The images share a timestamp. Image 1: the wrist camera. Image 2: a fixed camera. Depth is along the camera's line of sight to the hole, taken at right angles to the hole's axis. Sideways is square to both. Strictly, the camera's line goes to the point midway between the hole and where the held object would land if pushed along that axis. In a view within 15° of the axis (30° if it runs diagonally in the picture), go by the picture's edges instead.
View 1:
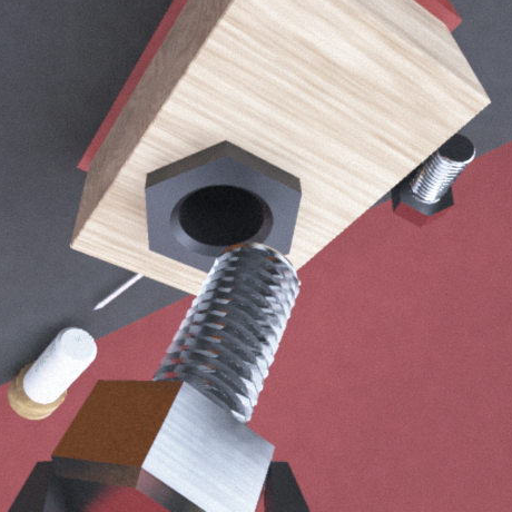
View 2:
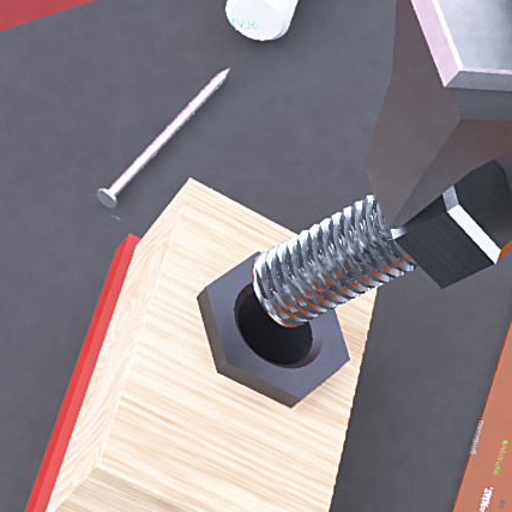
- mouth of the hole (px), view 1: (221, 223)
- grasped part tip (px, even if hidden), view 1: (258, 273)
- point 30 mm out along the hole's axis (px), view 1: (222, 326)
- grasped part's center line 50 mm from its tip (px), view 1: (166, 474)
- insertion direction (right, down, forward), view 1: [0.00, -0.74, 0.68]
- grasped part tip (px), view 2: (277, 291)
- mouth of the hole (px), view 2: (279, 323)
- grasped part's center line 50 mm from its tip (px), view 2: (446, 204)
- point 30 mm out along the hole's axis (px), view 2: (339, 263)
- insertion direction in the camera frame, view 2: [-0.52, 0.43, 0.74]
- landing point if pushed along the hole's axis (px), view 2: (249, 319)
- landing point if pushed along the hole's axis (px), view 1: (255, 227)
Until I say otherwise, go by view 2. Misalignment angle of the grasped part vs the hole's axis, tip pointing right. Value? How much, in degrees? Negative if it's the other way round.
-16
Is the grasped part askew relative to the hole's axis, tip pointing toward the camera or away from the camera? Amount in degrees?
toward, 15°
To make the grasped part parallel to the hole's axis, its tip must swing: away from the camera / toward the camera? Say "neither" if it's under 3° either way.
away
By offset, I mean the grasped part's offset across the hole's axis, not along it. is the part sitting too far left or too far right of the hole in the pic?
too far left
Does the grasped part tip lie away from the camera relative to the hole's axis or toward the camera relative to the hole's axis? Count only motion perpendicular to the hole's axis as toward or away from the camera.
toward
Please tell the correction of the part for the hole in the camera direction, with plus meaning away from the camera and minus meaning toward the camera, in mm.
+6 mm
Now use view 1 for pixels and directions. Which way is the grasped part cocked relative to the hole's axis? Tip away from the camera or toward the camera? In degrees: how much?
away, 6°
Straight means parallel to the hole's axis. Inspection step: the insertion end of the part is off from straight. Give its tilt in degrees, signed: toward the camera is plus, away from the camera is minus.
-6°
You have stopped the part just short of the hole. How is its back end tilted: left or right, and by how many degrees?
Left, 21°
